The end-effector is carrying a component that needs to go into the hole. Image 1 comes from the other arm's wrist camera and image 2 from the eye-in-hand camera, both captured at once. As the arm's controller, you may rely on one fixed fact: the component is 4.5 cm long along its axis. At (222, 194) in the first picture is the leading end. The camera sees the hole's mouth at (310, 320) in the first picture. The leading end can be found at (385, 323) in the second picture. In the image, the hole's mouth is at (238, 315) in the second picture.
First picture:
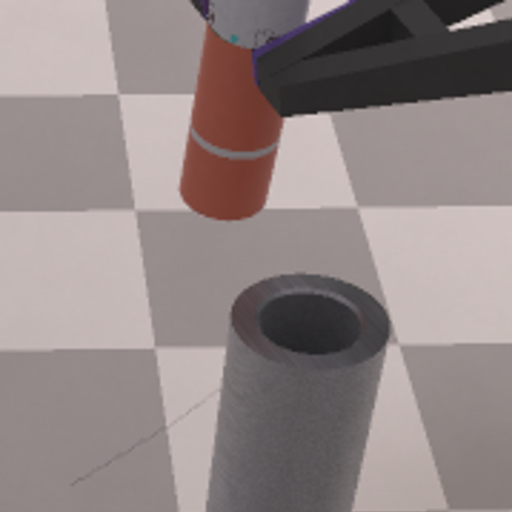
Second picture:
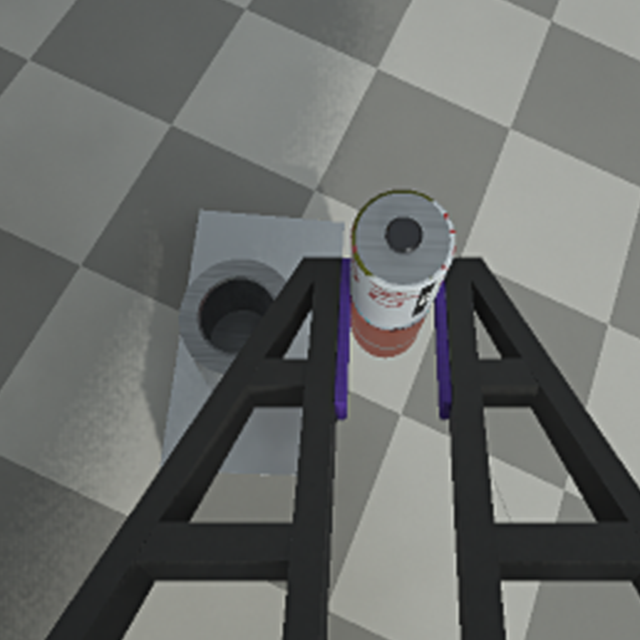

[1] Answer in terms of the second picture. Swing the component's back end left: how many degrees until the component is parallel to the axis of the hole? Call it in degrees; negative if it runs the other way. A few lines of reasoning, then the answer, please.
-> Leading end at (385, 323)
30 mm back along its center line: (395, 273)
If it were straight, that would be at (425, 274)
The difference has a component of 29.4 px left
At about 8.42 px/mm, that's 29.4 / 8.42 = 3.5 mm
Its back end leans asin(3.5 / 30) = 7° that way, so its leading end points right
Answer: -7

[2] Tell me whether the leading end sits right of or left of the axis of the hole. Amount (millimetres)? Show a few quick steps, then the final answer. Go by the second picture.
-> Leading end at (385, 323), hole at (238, 315)
Gap along the axis ≈ 2.8 mm
Pushed straight in, it lands at (382, 326)
Its miss has a component of 144.1 px right
Scale that way ≈ 6.44 px/mm
Offset = 144.1 / 6.44 = 22.4 mm
Answer: right, 22.4 mm
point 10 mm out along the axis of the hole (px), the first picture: (323, 243)
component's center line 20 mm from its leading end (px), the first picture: (251, 44)
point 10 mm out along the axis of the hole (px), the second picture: (236, 300)
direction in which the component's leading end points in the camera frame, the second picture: [-0.05, 0.42, 0.91]
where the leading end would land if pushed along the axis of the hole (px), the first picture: (220, 214)
